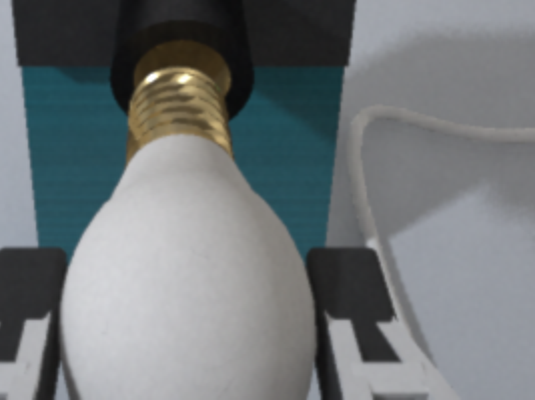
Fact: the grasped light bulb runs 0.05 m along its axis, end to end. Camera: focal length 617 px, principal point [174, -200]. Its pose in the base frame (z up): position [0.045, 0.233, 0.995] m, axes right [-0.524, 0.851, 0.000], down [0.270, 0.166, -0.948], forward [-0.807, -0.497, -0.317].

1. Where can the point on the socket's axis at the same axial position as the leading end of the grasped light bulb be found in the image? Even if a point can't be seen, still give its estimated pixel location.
[182, 110]
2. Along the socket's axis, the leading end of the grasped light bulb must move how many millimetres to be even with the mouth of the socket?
7.1 mm
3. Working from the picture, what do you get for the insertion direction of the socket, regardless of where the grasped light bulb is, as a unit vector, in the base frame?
[-0.85, -0.52, 0.00]
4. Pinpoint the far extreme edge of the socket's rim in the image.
[182, 117]
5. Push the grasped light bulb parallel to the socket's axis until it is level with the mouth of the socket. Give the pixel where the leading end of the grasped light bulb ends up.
[177, 76]
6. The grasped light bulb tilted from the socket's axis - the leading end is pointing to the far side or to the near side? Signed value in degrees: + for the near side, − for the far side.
-8
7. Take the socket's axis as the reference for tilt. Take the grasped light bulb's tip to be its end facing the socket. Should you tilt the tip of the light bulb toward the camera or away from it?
toward
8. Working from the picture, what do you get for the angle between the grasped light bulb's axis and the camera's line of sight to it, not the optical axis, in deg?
37
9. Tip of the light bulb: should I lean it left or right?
Right.
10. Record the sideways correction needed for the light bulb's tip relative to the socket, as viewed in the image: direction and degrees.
Right, 2°
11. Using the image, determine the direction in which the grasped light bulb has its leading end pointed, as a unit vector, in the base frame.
[-0.83, -0.54, -0.14]
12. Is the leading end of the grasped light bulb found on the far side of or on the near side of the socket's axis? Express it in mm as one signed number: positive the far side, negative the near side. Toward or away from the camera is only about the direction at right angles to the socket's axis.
-0.7
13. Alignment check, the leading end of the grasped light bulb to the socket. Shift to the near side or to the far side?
far side
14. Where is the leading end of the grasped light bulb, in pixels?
[177, 107]
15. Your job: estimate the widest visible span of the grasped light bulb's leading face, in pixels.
89
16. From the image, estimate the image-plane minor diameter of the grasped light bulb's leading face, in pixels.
78
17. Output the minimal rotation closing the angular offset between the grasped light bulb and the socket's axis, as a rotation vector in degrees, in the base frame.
[-4, 7, -1]
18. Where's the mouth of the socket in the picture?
[182, 79]
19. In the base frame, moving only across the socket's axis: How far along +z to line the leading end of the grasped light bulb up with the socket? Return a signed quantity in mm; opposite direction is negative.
-0.7
